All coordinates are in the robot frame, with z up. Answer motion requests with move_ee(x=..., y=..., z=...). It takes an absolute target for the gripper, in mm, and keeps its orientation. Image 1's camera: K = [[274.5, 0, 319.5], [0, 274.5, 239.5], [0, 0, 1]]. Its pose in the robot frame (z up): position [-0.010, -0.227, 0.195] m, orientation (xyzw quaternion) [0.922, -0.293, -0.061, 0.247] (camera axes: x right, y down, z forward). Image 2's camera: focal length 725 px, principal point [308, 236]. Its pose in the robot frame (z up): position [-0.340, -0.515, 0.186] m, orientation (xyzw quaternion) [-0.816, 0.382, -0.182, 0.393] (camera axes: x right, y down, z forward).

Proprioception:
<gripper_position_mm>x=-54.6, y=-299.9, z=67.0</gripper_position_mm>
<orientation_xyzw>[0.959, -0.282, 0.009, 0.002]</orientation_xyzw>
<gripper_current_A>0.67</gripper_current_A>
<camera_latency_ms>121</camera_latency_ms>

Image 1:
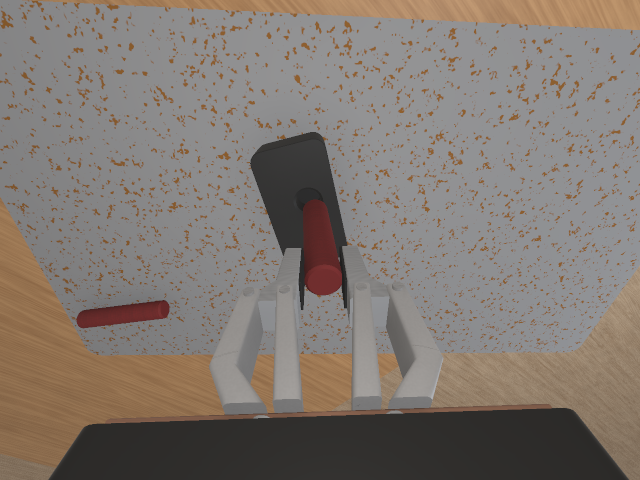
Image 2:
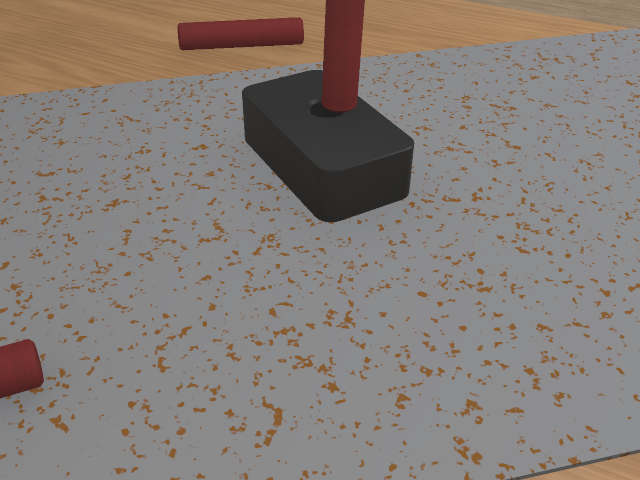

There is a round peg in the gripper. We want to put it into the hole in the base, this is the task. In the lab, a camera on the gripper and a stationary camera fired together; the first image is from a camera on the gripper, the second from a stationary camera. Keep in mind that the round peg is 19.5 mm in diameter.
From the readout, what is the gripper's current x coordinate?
-54.6 mm

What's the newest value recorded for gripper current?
0.67 A

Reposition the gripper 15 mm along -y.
move_ee(x=-54.6, y=-314.9, z=67.0)

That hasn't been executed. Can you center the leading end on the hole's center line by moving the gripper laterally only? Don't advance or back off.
move_ee(x=-55.4, y=-292.0, z=67.0)
